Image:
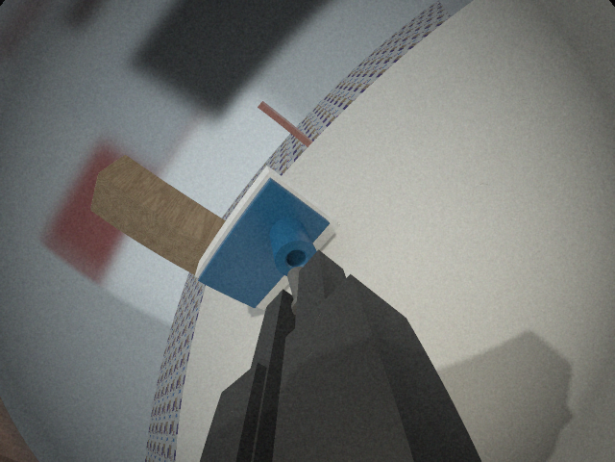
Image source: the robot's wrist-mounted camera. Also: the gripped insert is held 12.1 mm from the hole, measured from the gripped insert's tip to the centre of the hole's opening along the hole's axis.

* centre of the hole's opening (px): (296, 259)
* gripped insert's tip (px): (297, 275)
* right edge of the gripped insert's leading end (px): (307, 271)
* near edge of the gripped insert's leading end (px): (295, 267)
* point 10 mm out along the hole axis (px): (300, 271)
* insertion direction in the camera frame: [-0.22, -0.46, 0.86]
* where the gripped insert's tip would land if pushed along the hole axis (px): (292, 260)
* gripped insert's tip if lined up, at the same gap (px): (301, 274)
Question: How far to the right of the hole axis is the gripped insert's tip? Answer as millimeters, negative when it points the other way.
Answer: -1.8
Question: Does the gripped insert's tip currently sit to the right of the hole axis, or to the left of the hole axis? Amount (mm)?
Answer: left, 1.8 mm
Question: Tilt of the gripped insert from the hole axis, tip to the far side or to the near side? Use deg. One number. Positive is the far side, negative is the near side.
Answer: -2
